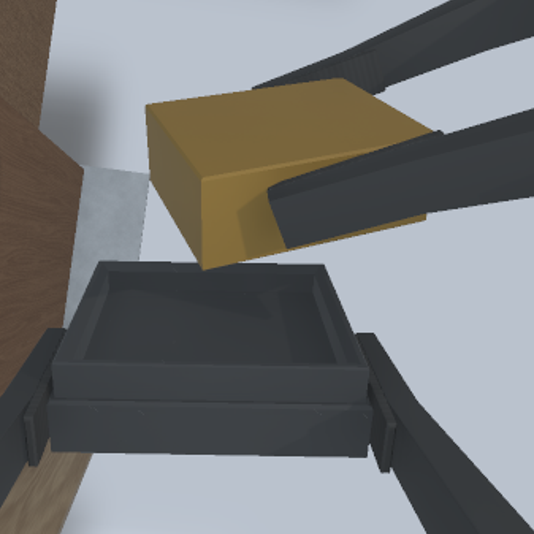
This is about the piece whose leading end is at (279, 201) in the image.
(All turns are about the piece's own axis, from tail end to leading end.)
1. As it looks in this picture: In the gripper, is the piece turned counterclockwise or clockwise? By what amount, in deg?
Counterclockwise, 20.4°
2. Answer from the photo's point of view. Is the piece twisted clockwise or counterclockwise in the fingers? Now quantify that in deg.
Counterclockwise, 20.4°
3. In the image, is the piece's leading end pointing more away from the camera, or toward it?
Away
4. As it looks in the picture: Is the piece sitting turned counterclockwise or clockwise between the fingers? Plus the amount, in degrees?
Counterclockwise, 20.4°
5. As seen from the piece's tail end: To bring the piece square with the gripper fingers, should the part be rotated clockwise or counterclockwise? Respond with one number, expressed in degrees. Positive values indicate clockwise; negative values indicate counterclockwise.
20.4
